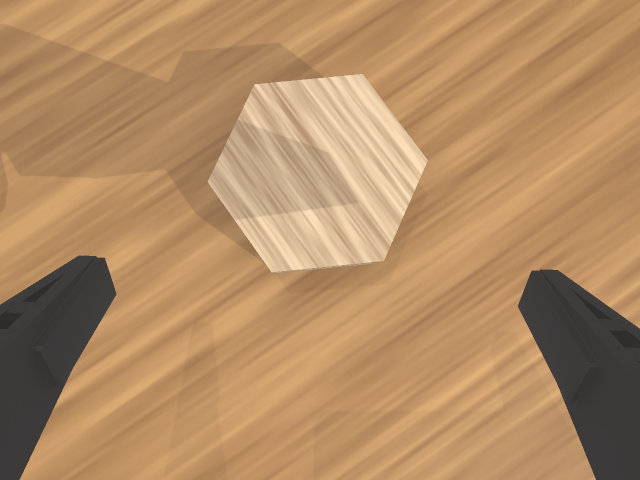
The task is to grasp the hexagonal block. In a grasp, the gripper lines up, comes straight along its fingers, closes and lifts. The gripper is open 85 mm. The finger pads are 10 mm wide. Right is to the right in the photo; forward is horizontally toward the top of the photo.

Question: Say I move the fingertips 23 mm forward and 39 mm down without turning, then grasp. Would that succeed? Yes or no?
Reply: Yes

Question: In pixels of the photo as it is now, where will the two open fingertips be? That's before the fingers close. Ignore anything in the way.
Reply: [176, 198] and [459, 207]

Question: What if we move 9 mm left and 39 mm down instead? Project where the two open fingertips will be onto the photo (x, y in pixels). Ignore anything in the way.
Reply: [143, 276] and [431, 285]

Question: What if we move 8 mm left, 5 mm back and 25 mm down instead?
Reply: [124, 295] and [447, 305]

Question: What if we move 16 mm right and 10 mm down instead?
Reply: [202, 275] and [573, 286]
